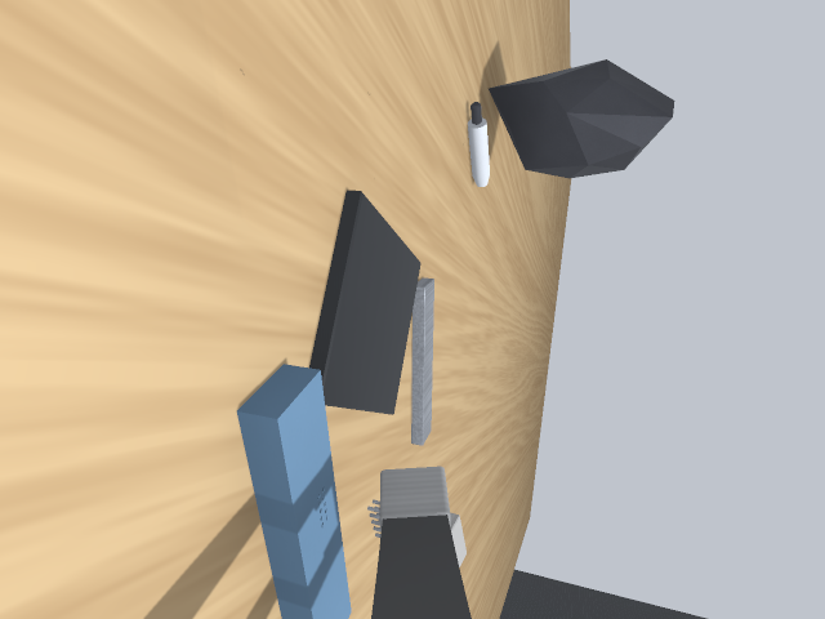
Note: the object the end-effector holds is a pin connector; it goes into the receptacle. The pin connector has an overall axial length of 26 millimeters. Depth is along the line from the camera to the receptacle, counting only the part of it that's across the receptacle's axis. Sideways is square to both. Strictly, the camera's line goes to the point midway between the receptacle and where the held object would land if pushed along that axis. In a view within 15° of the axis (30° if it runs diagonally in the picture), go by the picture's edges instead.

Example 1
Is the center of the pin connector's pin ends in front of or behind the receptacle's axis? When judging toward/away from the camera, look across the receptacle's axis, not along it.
Behind

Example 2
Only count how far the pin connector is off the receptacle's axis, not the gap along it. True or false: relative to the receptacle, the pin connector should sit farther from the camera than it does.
False

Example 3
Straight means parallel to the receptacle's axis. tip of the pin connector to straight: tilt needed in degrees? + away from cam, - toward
-12.4°

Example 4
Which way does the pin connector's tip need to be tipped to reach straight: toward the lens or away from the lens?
Toward the lens, by 12.4°.

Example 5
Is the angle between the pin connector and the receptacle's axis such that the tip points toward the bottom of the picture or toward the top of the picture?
Up

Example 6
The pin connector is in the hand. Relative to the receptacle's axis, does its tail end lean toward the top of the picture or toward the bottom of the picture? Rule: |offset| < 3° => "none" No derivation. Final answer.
none

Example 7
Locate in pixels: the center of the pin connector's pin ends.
(374, 518)

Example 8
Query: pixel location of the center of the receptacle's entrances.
(323, 507)

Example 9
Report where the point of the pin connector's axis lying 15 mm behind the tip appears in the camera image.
(421, 532)

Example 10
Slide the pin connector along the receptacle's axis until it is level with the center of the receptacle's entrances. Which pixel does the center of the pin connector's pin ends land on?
(338, 509)

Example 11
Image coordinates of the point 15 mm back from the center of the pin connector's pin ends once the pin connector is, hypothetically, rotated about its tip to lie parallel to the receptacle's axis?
(425, 530)

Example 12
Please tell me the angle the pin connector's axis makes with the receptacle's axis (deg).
12.7
